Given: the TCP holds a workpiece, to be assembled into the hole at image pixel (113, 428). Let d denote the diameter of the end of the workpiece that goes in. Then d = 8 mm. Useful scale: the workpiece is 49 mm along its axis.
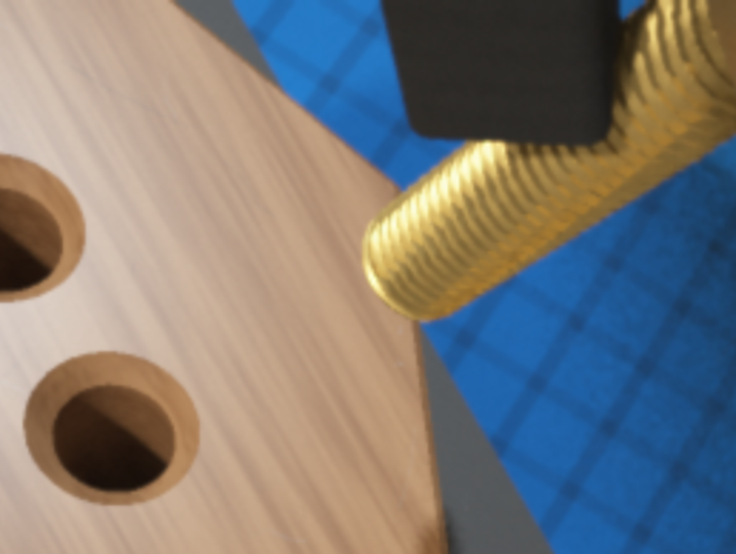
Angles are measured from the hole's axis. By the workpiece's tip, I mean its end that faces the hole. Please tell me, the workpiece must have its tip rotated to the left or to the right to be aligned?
To the right.
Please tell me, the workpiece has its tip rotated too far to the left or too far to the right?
Too far to the left.
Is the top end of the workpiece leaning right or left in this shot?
Right.
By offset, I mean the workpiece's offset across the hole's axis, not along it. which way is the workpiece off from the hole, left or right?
right
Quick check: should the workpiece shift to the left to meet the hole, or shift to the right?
It should shift to the left.
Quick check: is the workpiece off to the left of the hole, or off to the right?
It's off to the right.
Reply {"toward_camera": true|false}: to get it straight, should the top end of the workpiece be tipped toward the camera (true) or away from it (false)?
{"toward_camera": false}
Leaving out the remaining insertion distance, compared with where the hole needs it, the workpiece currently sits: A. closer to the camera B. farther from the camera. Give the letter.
B
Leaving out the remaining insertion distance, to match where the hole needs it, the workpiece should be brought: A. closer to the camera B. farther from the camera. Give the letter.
A
